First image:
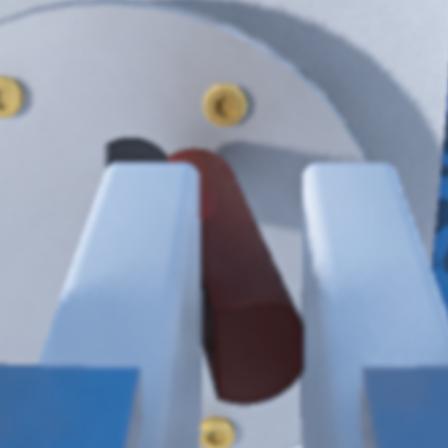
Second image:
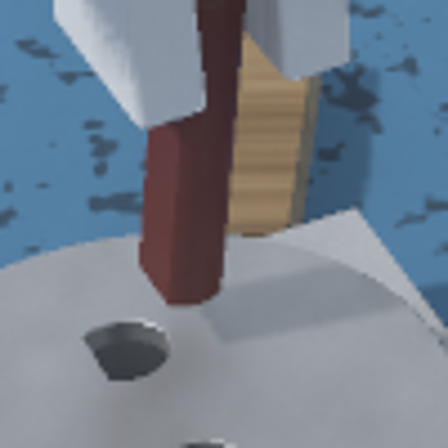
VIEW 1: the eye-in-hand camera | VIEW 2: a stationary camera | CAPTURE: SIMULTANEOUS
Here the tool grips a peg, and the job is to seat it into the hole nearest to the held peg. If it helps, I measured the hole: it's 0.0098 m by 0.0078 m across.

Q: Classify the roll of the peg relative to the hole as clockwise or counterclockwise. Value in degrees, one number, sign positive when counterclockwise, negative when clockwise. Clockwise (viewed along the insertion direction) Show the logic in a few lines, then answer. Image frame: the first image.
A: Across its tip, its midline runs from (157, 190) to (226, 186)
Matched to the hole, that would run from (157, 189) to (226, 187)
So it's rolled about 2° counterclockwise
Answer: +2
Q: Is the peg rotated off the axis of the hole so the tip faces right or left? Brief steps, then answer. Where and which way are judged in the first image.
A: Tip at (192, 188)
30 mm back along its center line: (238, 321)
If it were straight, that would be at (173, 323)
The difference has a component of 63.3 px right
At about 12.43 px/mm, that's 63.3 / 12.43 = 5.1 mm
Its rear end leans asin(5.1 / 30) = 10° that way, so its tip points left
Answer: Left
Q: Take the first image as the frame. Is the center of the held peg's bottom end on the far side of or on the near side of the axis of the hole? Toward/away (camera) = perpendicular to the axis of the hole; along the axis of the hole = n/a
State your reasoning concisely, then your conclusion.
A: The first image: tip at (192, 188), hole at (131, 179)
The second image: tip at (176, 282), hole at (122, 350)
Let g be the gap along the axis, d the offset away from the first image's camera, and s the offset to the right in the first image
s ≈ 6.7 mm
In the first image it looks -0.8 mm out along the axis: 0.37 g + 0.93 d - 0.07 s = -0.8
In the second image it looks 6.2 mm out along the axis: 0.78 g - 0.62 d + 0.05 s = 6.2
Solving: g = 5.5 mm, d = -2.5 mm
Answer: Near side
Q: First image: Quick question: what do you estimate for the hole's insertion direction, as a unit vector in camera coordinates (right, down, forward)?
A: [0.00, -0.26, 0.97]
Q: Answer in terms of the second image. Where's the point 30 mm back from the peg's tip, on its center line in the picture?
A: (195, 29)
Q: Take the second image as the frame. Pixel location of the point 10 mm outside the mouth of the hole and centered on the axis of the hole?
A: (112, 273)
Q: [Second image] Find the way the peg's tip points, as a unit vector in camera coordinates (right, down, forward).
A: [-0.08, 0.82, 0.57]
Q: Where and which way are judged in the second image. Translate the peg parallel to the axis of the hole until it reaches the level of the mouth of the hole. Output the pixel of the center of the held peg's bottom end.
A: (181, 323)
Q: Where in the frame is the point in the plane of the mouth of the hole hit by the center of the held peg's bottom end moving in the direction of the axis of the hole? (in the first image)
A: (195, 171)
